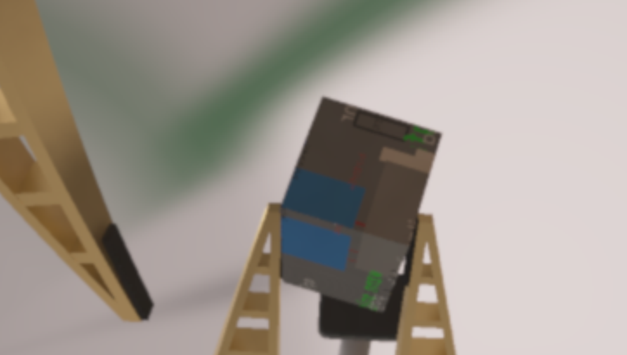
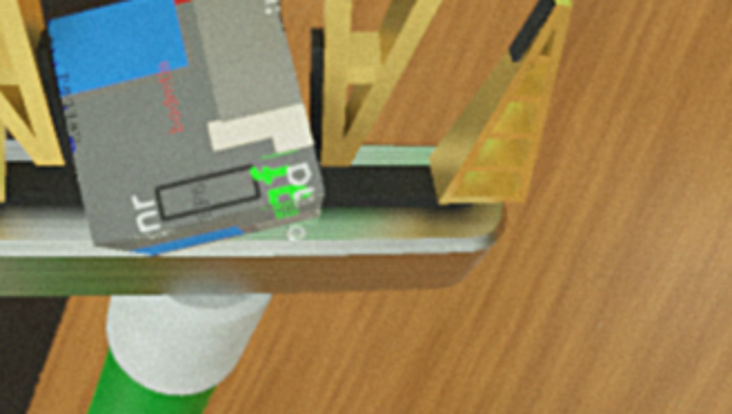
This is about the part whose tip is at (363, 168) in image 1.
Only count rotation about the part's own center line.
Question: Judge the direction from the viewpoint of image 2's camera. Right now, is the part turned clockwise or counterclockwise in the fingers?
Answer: counterclockwise

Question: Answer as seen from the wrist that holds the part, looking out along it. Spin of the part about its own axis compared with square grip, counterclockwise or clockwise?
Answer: counterclockwise

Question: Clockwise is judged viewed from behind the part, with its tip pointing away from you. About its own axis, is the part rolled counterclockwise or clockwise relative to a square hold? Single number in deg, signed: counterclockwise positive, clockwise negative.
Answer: 14
